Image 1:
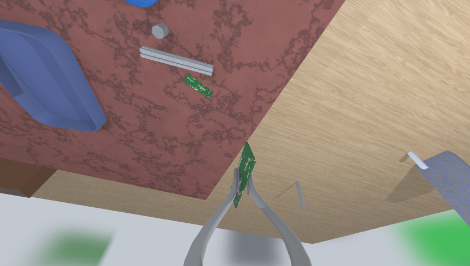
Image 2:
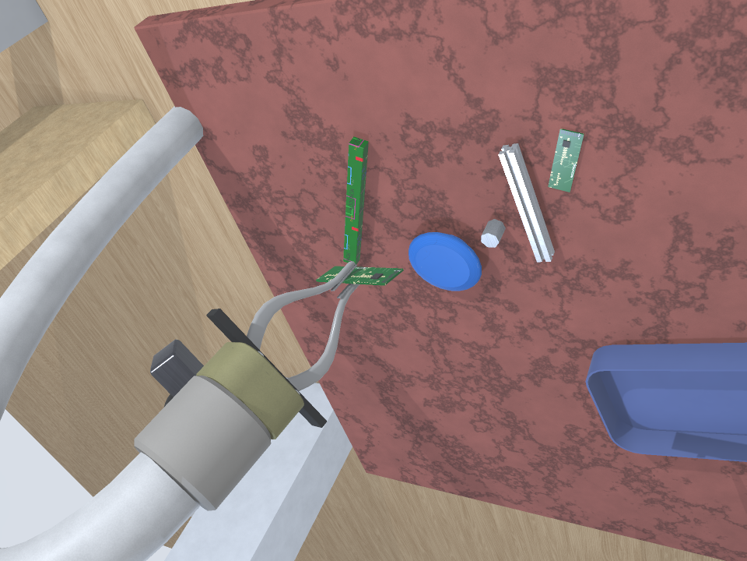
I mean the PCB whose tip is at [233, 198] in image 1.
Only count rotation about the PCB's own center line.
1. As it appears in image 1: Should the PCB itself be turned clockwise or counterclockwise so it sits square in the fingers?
clockwise

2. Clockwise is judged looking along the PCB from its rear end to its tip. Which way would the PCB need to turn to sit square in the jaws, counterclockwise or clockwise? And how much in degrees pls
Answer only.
clockwise, 14°

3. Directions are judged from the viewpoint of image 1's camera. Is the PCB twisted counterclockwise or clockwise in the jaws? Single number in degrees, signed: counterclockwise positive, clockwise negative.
14

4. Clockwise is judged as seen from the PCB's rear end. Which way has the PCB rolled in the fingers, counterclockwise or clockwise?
counterclockwise
